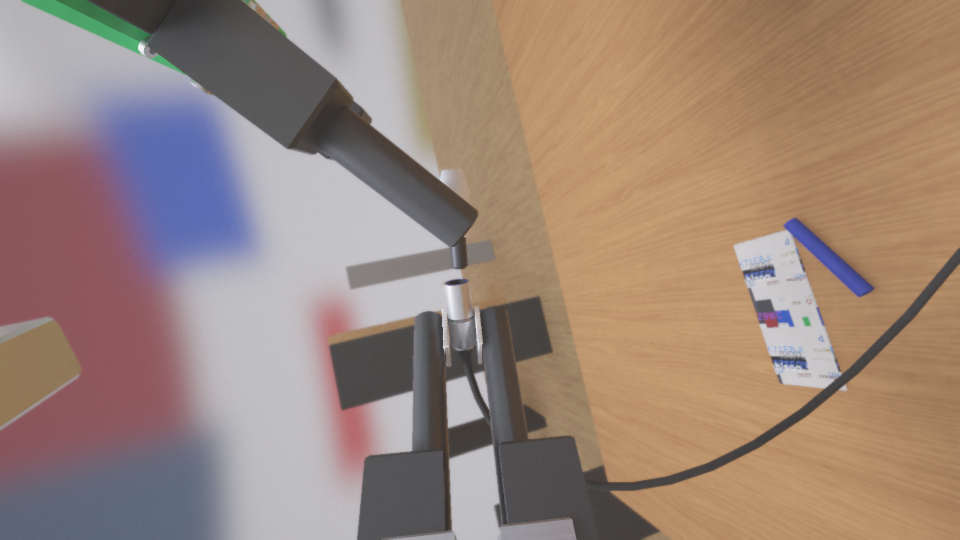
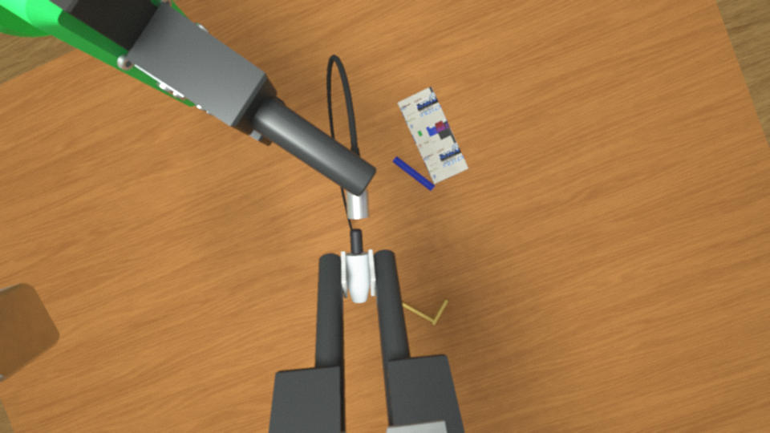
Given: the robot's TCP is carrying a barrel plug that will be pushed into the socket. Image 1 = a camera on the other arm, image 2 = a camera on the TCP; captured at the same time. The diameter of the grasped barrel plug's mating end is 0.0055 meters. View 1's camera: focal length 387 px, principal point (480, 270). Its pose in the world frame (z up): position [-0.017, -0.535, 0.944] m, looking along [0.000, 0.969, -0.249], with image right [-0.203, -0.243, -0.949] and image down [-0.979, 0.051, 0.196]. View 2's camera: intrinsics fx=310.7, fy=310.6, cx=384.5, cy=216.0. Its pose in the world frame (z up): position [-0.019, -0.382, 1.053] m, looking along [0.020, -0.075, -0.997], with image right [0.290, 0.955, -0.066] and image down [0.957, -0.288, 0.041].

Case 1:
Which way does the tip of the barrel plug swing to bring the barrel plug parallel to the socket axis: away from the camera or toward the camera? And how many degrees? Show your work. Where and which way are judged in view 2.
Tip at (355, 229)
30 mm back along its center line: (359, 295)
If it were straight, that would be at (359, 295)
The difference has a component of 0.7 px away from the camera
At about 0.73 px/mm, that's 0.7 / 0.73 = 1.0 mm
Its rear end leans asin(1.0 / 30) = 2° that way, so its tip points toward the camera
Final answer: 2° away
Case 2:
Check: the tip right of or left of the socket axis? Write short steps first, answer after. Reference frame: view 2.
Tip at (355, 229), socket at (358, 217)
Gap along the axis ≈ 5.1 mm
Pushed straight in, it lands at (355, 217)
Its miss has a component of 3.5 px left
Scale that way ≈ 2.31 px/mm
Offset = 3.5 / 2.31 = 1.5 mm
Final answer: Left
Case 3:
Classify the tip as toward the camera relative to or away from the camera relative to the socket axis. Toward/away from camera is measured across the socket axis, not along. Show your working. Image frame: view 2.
View 2: tip at (355, 229), socket at (358, 217)
View 1: tip at (459, 268), socket at (456, 282)
Let g be the gap along the axis, d the offset away from view 2's camera, and s the offset to the right in view 2
s ≈ -1.5 mm
In view 2 it looks 4.9 mm out along the axis: 1.0 g - 0.08 d = 4.9
In view 1 it looks 1.6 mm across the axis (right is positive): 1.0 d - 0.04 s = 1.6
Solving: g = 5.0 mm, d = 1.5 mm
Final answer: Away
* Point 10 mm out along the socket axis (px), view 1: (453, 253)
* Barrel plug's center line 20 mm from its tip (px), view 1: (455, 208)
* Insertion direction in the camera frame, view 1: [0.10, 0.97, 0.23]
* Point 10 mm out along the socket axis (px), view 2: (359, 240)
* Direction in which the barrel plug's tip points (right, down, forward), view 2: [-0.04, -0.99, -0.11]
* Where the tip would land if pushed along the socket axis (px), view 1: (461, 282)
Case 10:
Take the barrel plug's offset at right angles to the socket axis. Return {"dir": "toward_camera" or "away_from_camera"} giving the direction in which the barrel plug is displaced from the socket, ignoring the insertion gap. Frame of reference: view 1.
{"dir": "toward_camera"}
